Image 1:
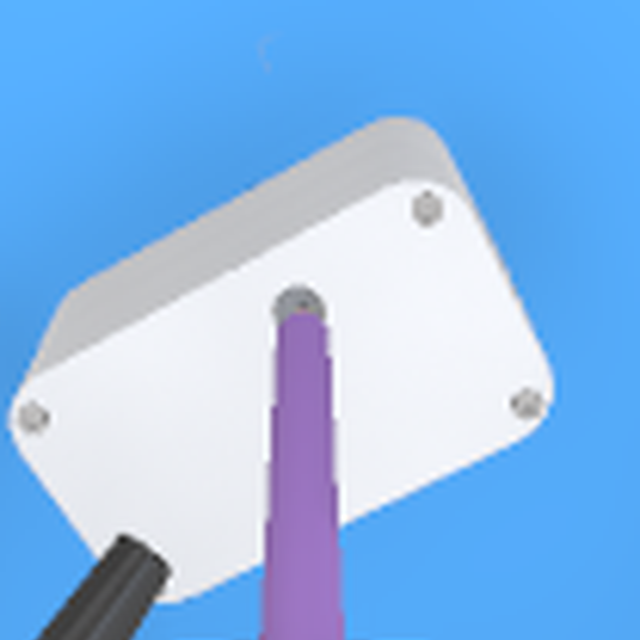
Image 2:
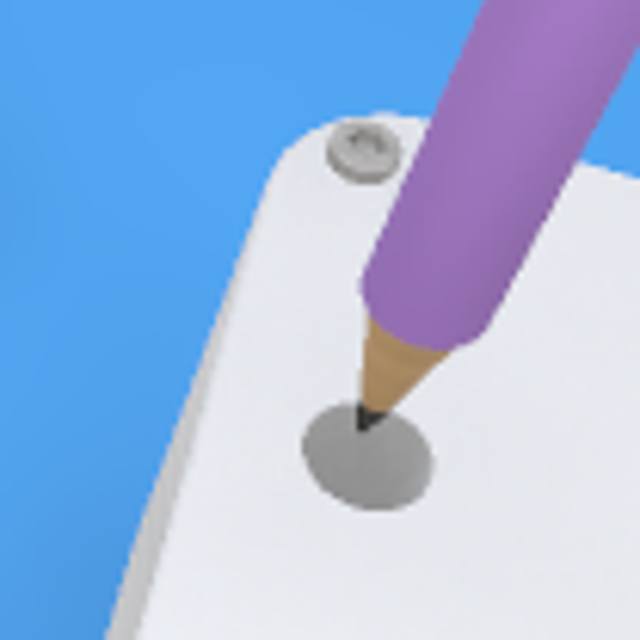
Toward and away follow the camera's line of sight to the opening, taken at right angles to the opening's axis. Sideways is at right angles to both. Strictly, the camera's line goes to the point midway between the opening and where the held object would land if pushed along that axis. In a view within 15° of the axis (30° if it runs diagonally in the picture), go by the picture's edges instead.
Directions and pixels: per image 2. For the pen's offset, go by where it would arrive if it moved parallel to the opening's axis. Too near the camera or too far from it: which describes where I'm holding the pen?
Too far from it.
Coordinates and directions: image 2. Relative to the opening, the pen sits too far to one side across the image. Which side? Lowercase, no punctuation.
left
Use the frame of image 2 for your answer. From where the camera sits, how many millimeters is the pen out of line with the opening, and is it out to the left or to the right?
1.0 mm, to the left
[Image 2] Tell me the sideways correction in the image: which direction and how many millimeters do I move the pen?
Right, 1.0 mm
